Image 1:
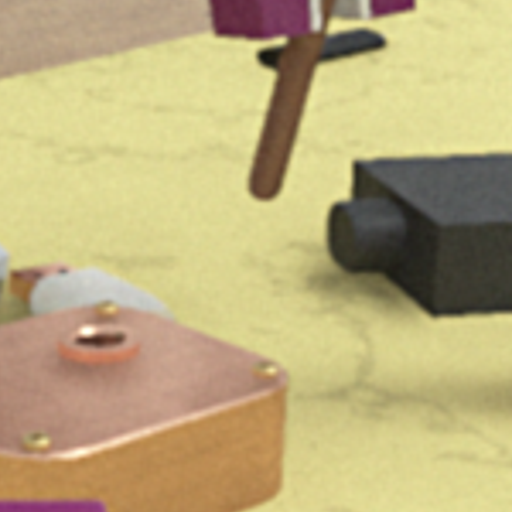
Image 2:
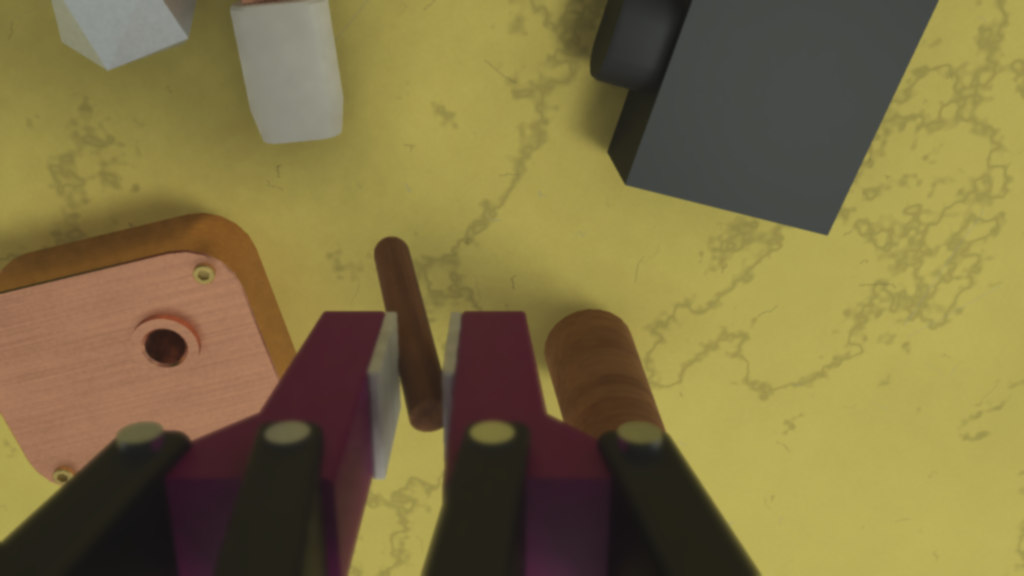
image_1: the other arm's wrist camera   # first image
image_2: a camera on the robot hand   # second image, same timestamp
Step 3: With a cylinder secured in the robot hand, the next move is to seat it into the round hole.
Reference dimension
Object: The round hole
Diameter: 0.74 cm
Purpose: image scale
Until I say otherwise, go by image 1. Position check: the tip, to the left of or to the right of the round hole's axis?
right

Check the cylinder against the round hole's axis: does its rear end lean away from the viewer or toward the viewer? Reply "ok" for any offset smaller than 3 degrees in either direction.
toward

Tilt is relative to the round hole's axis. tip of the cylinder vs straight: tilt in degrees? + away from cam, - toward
+4°

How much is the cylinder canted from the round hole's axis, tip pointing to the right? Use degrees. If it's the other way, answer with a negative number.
-12

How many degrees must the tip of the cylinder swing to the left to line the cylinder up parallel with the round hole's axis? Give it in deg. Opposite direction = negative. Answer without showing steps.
-12

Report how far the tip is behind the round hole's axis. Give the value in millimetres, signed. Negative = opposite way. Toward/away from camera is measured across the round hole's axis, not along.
+42.8

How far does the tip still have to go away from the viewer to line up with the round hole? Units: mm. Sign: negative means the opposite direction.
-42.8
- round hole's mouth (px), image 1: [98, 337]
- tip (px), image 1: [260, 200]
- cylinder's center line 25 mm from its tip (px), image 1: [300, 57]
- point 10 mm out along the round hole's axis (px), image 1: [99, 273]
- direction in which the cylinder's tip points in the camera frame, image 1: [-0.21, 0.86, 0.47]
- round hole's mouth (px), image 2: [164, 348]
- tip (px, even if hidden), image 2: [389, 244]
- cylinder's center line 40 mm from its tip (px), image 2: [428, 406]
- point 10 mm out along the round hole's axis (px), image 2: [151, 377]
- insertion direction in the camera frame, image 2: [-0.09, -0.46, 0.88]
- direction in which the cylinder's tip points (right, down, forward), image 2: [-0.23, -0.60, 0.77]
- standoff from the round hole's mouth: 9.8 mm
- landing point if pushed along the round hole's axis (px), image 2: [390, 221]
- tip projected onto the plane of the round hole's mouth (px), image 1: [257, 256]

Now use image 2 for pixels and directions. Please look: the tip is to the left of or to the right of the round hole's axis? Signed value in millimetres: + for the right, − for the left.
+32.9

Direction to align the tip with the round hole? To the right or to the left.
left
